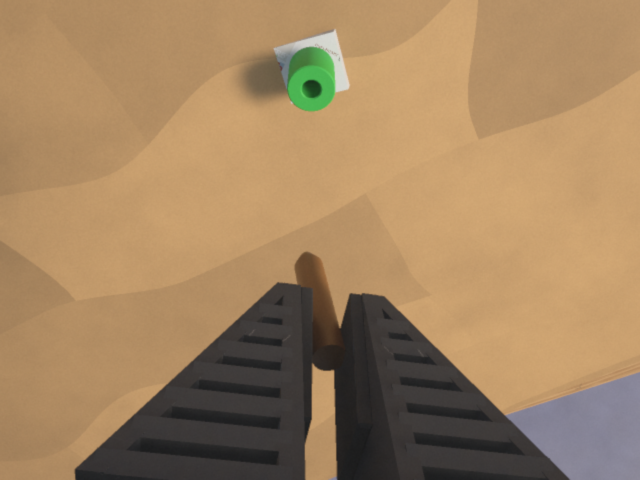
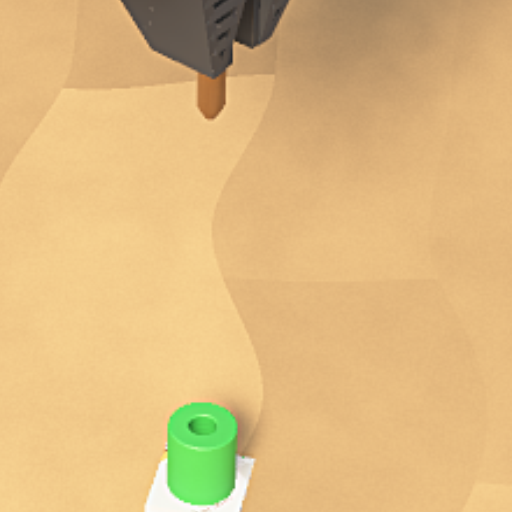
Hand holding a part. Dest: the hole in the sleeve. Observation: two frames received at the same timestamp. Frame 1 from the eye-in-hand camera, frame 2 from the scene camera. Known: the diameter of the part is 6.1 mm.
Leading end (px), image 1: (306, 257)
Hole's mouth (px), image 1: (311, 89)
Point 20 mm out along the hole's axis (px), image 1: (310, 116)
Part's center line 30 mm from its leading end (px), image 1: (328, 351)
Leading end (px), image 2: (210, 115)
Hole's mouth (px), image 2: (202, 424)
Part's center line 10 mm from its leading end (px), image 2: (211, 81)
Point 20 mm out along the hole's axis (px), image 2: (204, 358)
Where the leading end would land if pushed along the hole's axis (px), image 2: (200, 422)
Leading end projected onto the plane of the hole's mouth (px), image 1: (310, 91)
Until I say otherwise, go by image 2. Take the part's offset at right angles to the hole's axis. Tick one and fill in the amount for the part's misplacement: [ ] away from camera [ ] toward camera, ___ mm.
Away from camera, 0.7 mm
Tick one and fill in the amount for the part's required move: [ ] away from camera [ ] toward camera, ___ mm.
Toward camera, 0.7 mm
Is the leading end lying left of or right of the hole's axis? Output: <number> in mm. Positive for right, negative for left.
-0.4
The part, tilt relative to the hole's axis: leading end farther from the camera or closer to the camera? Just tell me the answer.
Farther
